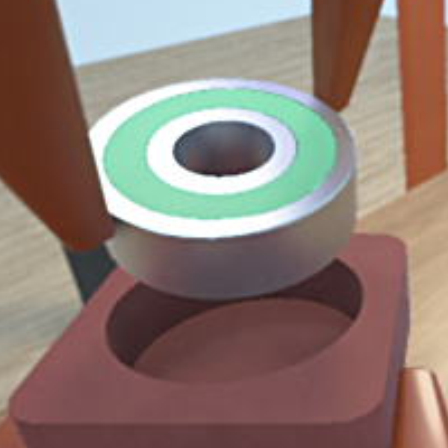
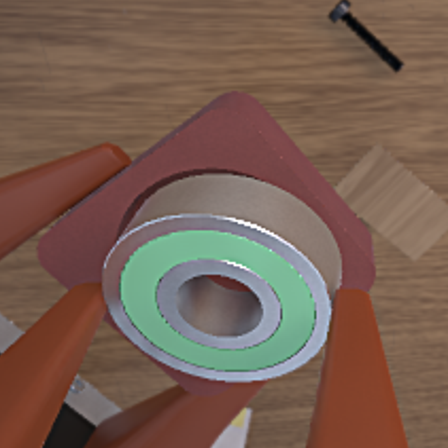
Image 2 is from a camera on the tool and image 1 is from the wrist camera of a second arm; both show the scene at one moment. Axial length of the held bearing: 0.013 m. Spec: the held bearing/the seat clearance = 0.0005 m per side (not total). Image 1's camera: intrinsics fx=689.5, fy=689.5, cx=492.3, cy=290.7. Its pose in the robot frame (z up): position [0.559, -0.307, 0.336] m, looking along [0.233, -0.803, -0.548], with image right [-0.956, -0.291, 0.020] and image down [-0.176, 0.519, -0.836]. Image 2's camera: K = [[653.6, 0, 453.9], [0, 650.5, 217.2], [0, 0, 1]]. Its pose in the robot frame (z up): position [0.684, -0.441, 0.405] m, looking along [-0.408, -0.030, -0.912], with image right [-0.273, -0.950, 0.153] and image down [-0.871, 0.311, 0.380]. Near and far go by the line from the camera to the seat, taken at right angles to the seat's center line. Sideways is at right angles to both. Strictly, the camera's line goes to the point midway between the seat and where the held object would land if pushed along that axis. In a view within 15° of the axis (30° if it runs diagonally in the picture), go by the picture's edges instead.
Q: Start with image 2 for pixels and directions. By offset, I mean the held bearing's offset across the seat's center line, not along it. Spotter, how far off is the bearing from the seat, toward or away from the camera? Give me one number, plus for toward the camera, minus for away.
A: +8 mm

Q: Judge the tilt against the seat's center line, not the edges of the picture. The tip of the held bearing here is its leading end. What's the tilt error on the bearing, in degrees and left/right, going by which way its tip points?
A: 2° right

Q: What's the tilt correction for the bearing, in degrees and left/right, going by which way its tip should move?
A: 2° left

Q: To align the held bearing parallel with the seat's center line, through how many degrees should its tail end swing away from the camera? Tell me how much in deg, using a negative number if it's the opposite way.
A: -15

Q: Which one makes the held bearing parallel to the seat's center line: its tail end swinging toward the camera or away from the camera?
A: toward

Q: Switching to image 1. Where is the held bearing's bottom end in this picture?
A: [236, 210]

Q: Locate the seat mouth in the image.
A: [240, 303]

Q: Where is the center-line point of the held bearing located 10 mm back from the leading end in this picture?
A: [227, 164]

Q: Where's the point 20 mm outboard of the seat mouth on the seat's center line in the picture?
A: [218, 201]

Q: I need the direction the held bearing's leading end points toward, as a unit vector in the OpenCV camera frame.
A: [-0.13, 0.68, 0.72]

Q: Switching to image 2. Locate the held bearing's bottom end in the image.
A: [238, 262]

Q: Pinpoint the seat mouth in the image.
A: [218, 259]

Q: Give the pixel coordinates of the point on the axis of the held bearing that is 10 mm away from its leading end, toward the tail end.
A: [224, 294]

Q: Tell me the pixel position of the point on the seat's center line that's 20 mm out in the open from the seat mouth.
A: [201, 303]

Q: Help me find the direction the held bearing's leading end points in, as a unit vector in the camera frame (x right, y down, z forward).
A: [-0.01, -0.58, 0.82]

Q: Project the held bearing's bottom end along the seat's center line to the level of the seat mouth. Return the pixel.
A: [247, 234]

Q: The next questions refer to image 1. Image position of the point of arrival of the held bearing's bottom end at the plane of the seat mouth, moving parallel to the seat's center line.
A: [249, 277]
